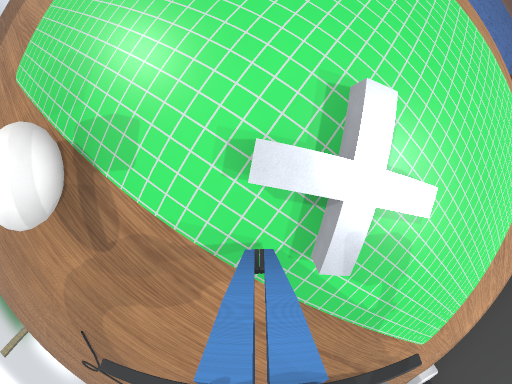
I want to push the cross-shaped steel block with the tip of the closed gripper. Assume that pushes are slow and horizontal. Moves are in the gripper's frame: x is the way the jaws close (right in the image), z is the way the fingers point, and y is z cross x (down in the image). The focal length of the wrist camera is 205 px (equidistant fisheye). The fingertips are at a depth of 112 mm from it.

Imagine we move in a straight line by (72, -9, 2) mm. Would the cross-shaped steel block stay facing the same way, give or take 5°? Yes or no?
No

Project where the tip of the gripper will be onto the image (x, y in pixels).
(375, 229)

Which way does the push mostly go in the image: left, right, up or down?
right

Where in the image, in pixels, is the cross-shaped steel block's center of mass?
(357, 181)

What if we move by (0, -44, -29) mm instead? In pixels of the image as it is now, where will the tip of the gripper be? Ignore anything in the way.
(258, 218)

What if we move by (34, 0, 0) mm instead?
(317, 248)

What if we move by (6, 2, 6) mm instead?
(269, 246)

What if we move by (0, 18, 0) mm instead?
(259, 270)
